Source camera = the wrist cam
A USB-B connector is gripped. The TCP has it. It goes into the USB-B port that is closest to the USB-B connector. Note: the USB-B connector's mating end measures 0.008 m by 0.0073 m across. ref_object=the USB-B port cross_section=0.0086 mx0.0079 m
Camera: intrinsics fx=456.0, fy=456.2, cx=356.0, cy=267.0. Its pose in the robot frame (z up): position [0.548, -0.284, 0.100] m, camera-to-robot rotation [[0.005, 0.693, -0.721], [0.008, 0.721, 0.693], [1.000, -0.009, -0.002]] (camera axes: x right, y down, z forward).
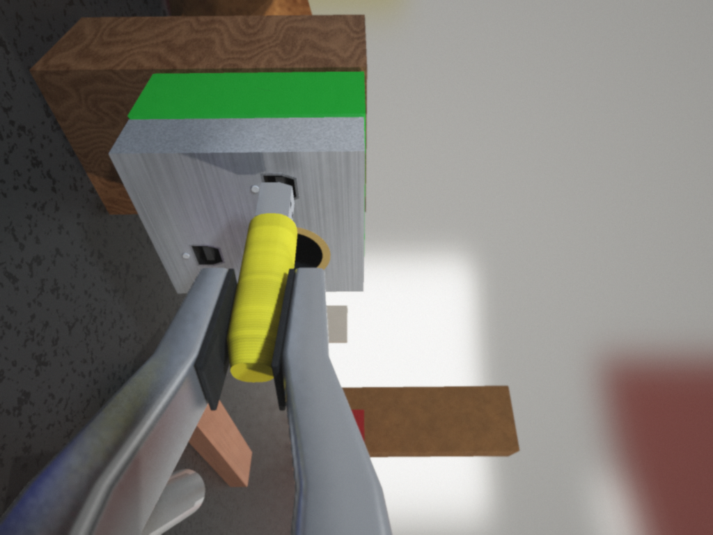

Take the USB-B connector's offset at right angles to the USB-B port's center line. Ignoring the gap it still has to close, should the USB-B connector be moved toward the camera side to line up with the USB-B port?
No
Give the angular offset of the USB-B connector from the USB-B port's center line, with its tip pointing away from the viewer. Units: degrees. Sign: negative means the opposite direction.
-1
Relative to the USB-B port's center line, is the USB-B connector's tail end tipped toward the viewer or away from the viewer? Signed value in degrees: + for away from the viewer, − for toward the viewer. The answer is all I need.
+1
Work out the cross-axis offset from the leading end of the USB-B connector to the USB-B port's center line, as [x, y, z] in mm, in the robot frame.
[-0.4, 4.5, -0.9]
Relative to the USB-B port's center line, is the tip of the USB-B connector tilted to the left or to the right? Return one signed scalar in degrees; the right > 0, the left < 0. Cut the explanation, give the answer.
-1
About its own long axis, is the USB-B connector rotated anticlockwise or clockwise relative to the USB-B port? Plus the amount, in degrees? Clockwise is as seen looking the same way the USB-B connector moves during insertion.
0 deg
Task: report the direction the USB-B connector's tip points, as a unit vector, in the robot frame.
[-0.99, -0.10, -0.01]
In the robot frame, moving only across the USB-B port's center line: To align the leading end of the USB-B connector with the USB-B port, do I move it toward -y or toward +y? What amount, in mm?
4 mm +y
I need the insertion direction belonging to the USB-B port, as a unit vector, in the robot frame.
[-1.00, -0.09, 0.00]
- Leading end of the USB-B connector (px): (278, 194)
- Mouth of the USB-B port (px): (280, 188)
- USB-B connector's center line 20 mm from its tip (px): (269, 254)
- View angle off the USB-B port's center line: 40 deg
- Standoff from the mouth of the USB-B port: 8 mm
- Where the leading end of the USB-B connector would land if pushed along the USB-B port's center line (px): (281, 174)
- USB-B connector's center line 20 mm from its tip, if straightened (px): (268, 253)
